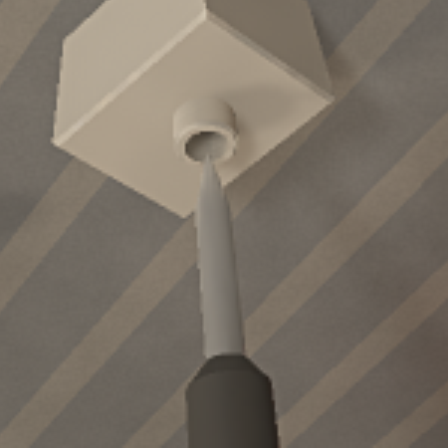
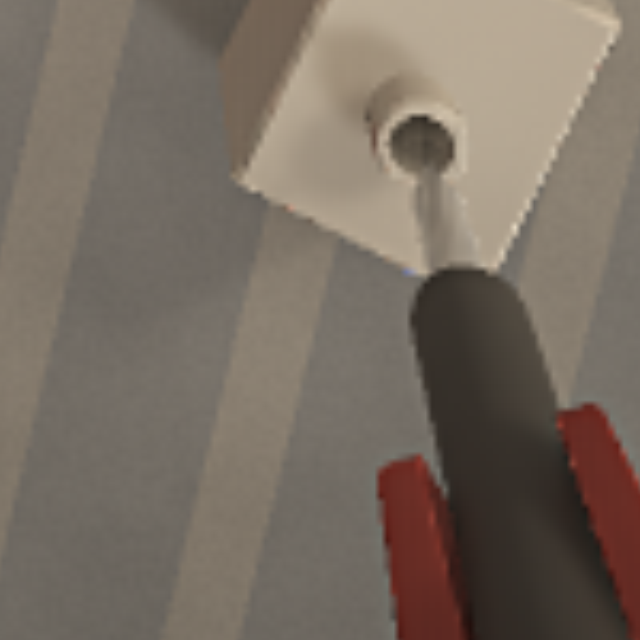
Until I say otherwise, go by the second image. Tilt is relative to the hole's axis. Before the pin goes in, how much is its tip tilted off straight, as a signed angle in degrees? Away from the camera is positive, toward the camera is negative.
+9°

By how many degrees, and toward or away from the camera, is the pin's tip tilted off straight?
9 degrees, away from the camera.
